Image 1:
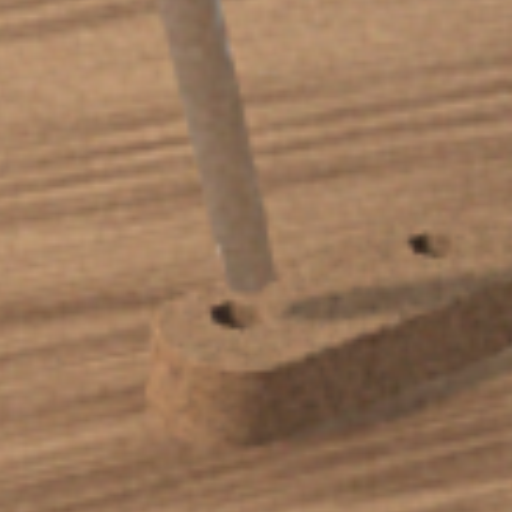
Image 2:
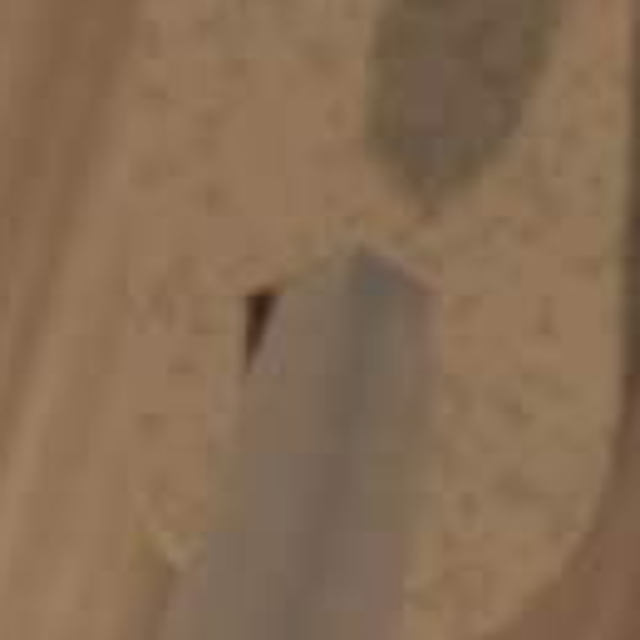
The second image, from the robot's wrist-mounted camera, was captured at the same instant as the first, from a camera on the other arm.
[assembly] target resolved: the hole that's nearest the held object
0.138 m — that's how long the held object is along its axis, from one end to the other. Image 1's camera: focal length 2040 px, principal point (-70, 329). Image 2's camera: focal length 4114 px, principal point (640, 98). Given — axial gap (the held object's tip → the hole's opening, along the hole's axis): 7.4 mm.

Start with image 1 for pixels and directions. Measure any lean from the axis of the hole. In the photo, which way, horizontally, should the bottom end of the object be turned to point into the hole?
Left
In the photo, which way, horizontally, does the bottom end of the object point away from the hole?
Right
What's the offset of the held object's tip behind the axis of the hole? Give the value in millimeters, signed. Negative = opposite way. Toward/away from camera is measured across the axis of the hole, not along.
-1.3
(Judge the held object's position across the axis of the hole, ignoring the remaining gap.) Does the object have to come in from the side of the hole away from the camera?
No
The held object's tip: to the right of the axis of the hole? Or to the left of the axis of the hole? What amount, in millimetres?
right, 1.5 mm
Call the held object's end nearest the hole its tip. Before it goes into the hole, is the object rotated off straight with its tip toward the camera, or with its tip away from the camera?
It's rotated with its tip away from the camera.
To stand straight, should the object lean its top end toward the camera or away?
away
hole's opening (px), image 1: (235, 315)
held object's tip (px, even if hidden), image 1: (250, 279)
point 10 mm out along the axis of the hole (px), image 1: (243, 258)
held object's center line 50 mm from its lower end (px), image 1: (191, 11)
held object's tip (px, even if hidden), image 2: (359, 328)
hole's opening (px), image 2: (325, 344)
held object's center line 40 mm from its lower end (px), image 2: (285, 623)
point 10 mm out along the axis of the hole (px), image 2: (311, 324)
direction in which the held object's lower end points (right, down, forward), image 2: [0.00, -0.21, 0.98]
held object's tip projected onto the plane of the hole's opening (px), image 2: (367, 342)
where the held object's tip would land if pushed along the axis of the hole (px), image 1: (245, 320)
